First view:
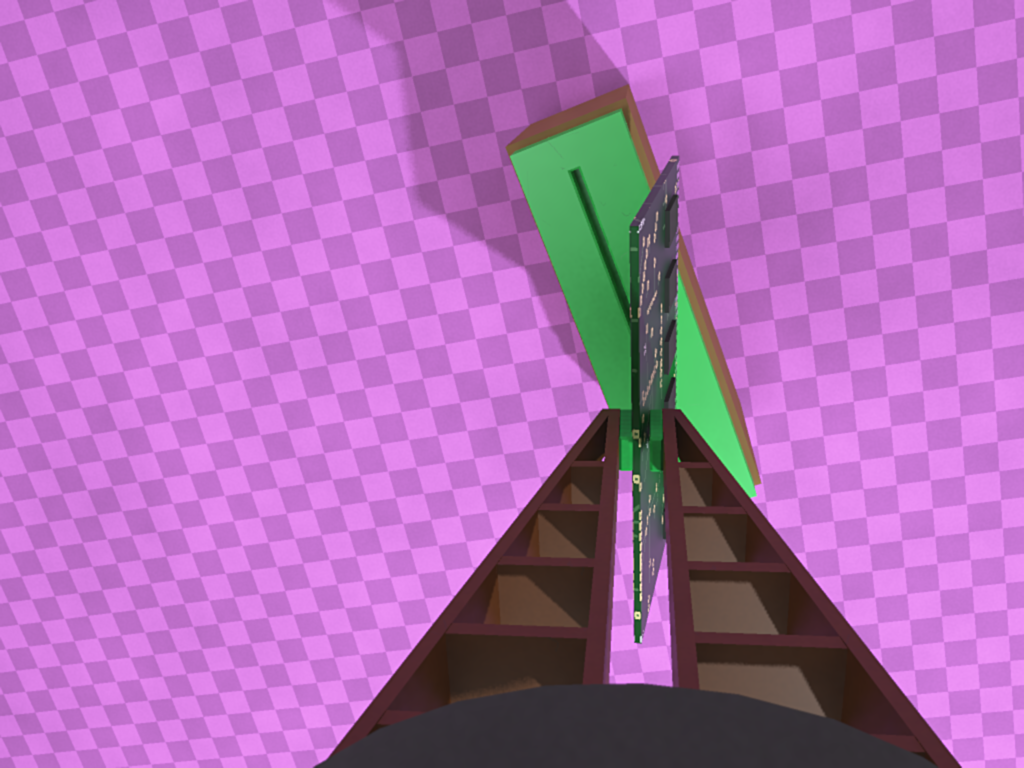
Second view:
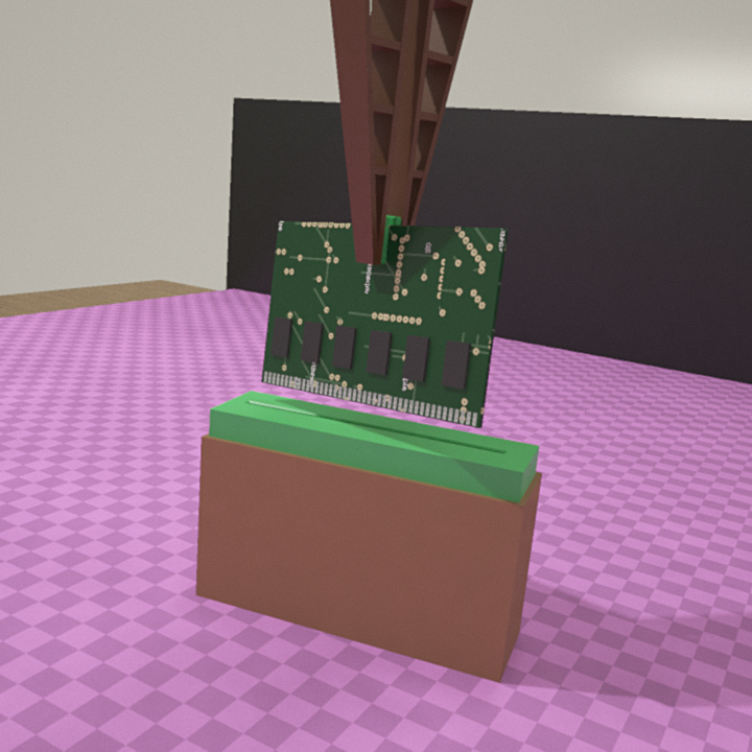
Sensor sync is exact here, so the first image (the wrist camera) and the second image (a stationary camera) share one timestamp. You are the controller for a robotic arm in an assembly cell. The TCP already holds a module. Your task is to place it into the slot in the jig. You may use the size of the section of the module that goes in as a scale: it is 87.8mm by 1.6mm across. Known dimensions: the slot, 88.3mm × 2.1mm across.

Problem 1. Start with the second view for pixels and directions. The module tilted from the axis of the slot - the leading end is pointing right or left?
Left
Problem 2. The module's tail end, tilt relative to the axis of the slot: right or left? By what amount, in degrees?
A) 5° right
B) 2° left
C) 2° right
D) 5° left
C
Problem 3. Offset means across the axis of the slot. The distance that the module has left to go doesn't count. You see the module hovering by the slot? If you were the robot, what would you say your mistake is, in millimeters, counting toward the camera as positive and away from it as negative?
+7.8 mm
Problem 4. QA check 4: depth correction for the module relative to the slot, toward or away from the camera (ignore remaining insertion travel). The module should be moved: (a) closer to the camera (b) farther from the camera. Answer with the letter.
b
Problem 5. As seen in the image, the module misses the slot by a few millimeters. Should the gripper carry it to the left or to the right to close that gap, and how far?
To the right, 3.6 mm
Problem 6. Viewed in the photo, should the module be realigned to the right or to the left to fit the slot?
Right
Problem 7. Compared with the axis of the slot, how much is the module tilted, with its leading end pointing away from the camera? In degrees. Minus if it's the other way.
-10
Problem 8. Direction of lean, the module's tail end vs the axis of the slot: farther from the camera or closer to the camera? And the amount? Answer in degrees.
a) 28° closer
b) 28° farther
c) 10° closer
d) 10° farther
d
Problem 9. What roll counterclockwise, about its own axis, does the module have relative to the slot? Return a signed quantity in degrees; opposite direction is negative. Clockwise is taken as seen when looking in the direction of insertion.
-20
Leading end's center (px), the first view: [673, 343]
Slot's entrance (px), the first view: [638, 339]
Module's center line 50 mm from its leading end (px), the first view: [640, 445]
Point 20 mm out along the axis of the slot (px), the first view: [638, 367]
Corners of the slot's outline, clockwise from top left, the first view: [572, 178], [581, 175], [697, 485], [689, 488]
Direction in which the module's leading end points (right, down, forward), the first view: [0.28, -0.42, 0.86]
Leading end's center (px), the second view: [359, 402]
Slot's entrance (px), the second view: [369, 425]
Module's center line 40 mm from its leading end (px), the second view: [375, 273]
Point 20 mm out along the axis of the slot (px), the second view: [374, 365]
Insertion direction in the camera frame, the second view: [-0.08, 0.97, 0.24]
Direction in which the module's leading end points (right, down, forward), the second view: [-0.12, 0.99, 0.07]
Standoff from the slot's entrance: 9.6 mm
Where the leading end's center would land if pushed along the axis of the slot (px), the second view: [357, 432]
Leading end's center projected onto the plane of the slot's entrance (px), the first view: [672, 330]
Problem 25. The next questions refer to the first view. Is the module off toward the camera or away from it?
toward
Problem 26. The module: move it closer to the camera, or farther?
Farther
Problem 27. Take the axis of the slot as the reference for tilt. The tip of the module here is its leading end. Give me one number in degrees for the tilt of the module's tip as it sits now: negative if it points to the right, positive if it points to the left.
-9°
